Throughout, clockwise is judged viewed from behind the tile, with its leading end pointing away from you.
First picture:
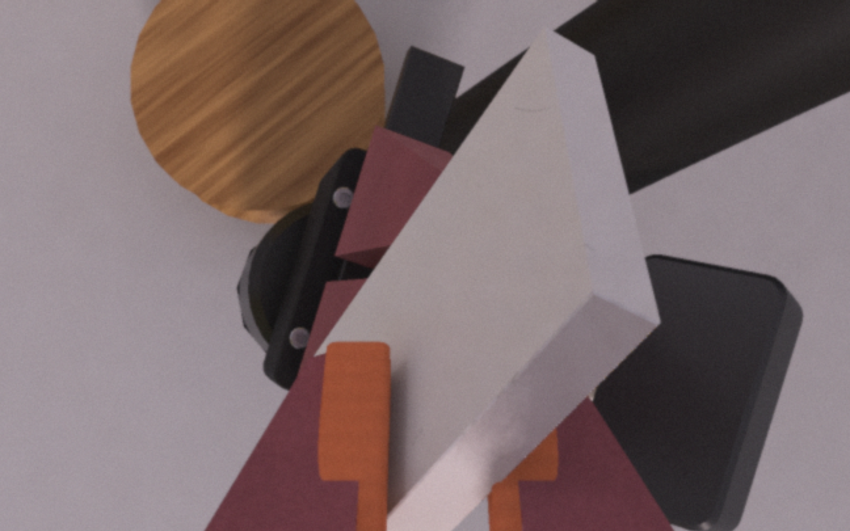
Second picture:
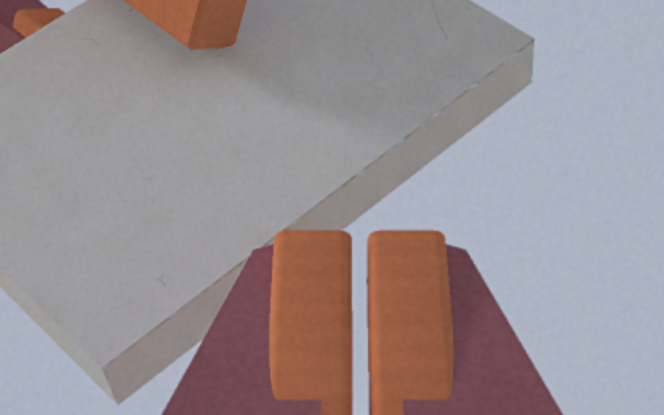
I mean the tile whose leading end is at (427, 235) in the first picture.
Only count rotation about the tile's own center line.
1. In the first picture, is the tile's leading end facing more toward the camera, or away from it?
away
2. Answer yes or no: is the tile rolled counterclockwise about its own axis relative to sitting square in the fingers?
no
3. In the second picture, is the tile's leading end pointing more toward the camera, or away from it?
toward
